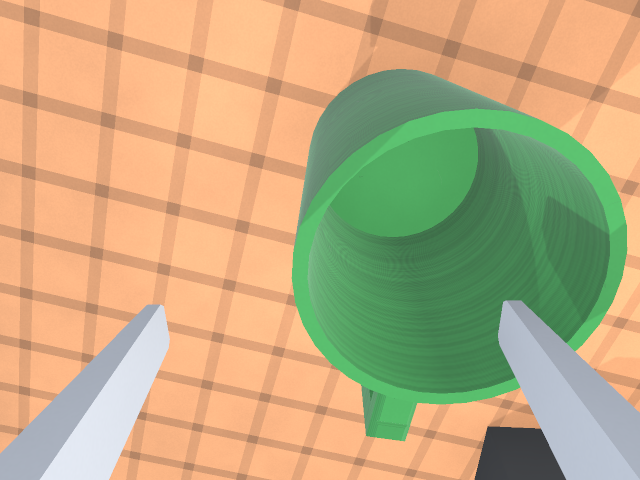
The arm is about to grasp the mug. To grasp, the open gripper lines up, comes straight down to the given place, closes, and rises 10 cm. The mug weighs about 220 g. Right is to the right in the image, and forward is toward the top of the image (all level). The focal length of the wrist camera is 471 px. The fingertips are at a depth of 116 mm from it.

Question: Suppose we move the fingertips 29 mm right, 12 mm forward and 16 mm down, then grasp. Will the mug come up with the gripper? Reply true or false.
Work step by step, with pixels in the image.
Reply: Open fingertips: [287, 253] and [598, 248]
Their height above the table: 78 mm
Way in: clear.
The fingers overlap it by 22 mm from their tips.
Width at the pads: 71 mm
Once gripped, the pads press on it head-on.
Weight: about 220 g
Center of mass: [408, 213], 3 mm horizontally from the middle of where it's gripped
The pads can hold that.
Answer: true

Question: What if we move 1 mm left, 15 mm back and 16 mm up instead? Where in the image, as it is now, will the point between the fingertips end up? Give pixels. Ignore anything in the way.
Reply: [326, 415]

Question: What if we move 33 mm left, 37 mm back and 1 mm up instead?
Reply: [213, 434]

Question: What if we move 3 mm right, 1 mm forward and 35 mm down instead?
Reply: [342, 254]

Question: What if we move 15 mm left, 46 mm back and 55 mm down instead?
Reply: [290, 340]
